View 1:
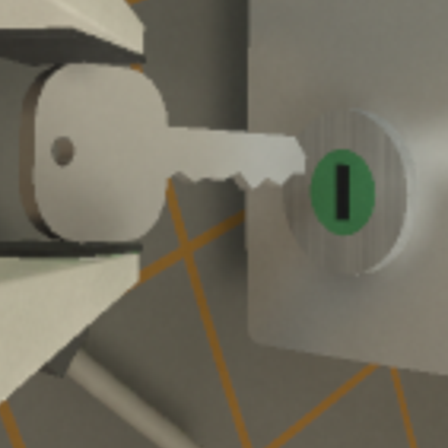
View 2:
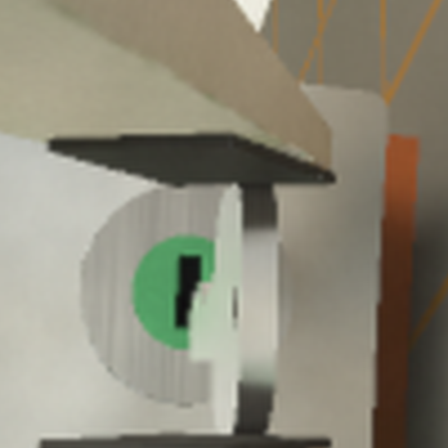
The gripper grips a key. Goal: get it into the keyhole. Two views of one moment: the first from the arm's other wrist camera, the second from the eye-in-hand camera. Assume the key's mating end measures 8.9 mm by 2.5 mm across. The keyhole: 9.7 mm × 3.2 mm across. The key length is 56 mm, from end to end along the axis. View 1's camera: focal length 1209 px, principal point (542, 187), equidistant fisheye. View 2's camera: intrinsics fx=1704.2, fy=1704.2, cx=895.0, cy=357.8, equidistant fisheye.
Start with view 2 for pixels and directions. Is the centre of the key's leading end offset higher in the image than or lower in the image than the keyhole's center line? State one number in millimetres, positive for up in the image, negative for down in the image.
-5.0
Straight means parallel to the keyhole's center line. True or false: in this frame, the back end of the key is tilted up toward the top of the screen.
False
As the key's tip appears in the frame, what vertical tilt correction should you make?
Tip tilted down
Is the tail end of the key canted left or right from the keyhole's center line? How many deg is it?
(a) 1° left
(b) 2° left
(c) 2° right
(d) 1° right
b
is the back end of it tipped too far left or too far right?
left
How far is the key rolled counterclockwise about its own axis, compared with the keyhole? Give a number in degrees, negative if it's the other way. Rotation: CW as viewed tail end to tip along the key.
2
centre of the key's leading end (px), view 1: (300, 164)
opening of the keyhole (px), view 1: (342, 192)
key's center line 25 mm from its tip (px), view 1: (191, 158)
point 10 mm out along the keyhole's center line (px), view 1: (302, 195)
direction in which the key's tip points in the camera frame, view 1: [0.48, 0.02, 0.87]
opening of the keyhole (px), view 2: (188, 292)
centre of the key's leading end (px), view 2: (199, 324)
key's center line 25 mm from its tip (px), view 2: (221, 317)
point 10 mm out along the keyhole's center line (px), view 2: (198, 283)
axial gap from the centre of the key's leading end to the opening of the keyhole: 10.4 mm
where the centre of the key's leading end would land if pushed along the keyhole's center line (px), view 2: (187, 331)
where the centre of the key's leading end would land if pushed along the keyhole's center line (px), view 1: (341, 163)
